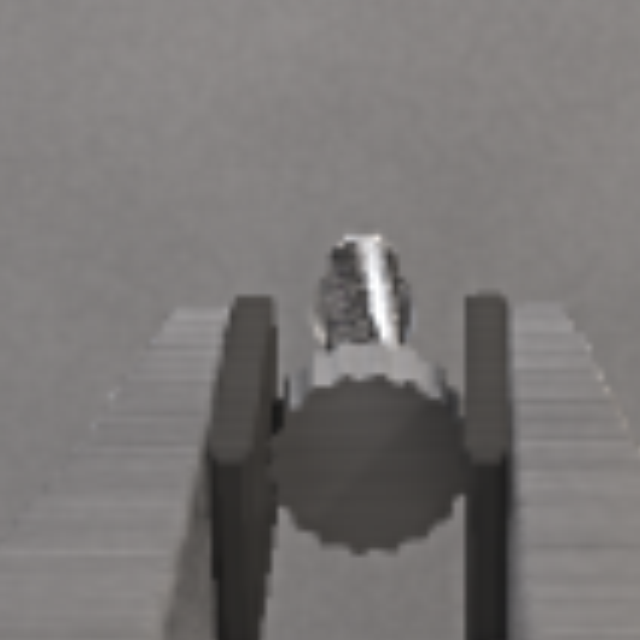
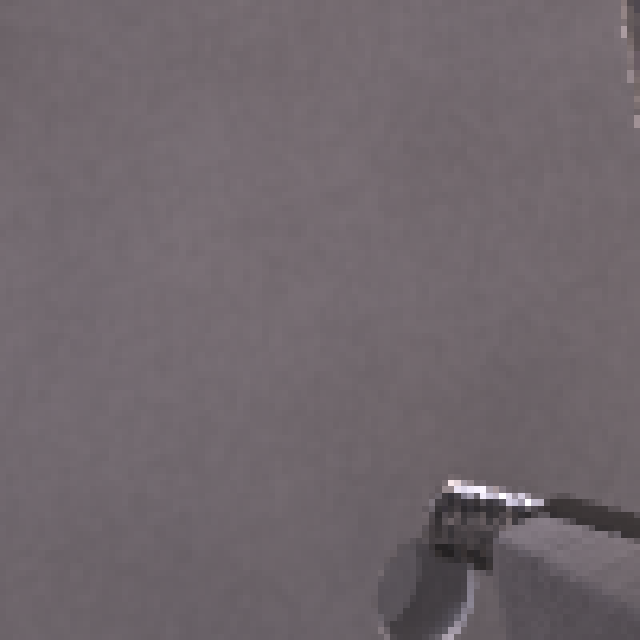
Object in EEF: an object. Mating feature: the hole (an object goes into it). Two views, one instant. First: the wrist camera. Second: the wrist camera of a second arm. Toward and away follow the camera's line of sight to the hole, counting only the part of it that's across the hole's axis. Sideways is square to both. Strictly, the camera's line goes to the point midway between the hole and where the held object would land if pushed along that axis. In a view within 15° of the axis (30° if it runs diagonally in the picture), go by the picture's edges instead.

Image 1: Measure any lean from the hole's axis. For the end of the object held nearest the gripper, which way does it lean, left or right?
right
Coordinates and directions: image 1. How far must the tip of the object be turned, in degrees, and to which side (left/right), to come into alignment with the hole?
3 degrees, right
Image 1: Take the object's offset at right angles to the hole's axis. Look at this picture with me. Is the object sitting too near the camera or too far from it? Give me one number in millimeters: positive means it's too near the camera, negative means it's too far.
+4.4 mm
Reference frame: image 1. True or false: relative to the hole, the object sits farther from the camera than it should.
False
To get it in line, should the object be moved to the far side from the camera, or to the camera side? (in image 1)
To the far side from the camera, 4.4 mm.
